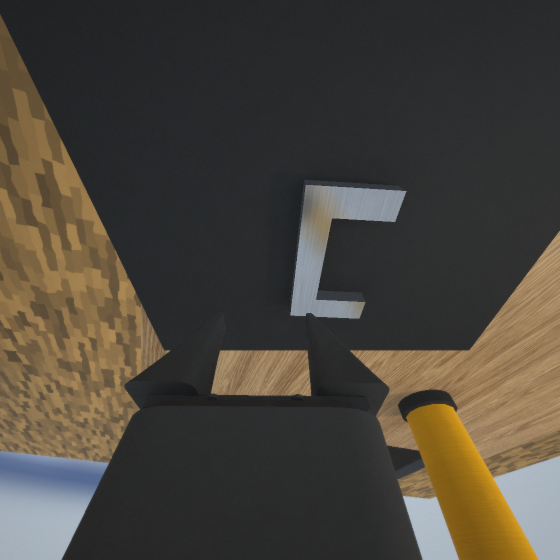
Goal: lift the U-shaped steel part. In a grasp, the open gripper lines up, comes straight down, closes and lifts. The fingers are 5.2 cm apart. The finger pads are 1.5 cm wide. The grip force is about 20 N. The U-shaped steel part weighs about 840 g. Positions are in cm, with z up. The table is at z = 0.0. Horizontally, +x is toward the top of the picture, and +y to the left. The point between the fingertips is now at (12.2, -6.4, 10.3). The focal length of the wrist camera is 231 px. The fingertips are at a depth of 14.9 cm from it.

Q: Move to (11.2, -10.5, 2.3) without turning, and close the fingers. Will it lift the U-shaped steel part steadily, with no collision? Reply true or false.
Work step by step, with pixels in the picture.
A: Open fingertips: (286, 266) and (340, 266)
Their height above the table: 2.3 cm
Way in: clear.
Between the pads: nothing. They close 0.7 cm short of it.
Answer: false
